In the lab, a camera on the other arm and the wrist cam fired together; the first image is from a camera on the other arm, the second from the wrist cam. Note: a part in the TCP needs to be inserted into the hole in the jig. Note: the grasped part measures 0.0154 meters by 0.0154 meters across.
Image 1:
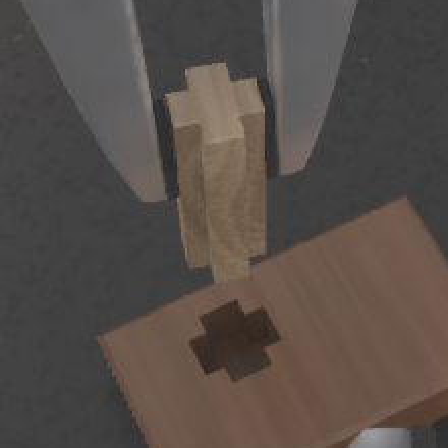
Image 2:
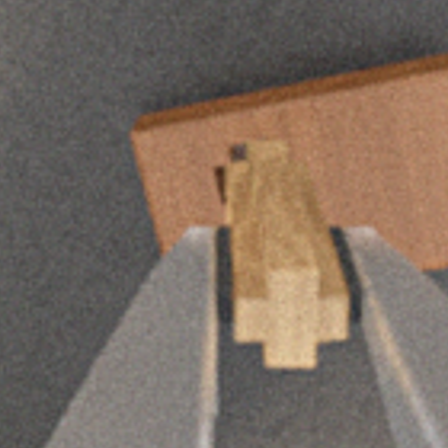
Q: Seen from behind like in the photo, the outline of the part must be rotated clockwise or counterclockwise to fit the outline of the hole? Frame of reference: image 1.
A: counterclockwise

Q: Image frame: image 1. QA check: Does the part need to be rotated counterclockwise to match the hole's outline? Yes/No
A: Yes

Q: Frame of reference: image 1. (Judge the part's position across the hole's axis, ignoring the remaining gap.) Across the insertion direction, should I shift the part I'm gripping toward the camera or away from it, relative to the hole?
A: I should shift it toward the camera.

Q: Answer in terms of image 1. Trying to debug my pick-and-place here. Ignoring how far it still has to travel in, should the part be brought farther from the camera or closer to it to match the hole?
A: Closer

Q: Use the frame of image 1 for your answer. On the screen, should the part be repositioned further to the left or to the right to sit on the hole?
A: It should be repositioned further to the left.

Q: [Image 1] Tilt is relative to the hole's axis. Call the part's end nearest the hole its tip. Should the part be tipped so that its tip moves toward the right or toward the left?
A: Its tip should move toward the right.

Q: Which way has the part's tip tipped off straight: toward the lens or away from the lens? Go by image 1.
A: Away from the lens, by 2.6°.

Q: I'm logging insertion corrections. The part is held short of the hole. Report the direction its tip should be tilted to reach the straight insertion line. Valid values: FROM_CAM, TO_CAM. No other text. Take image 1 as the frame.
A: TO_CAM
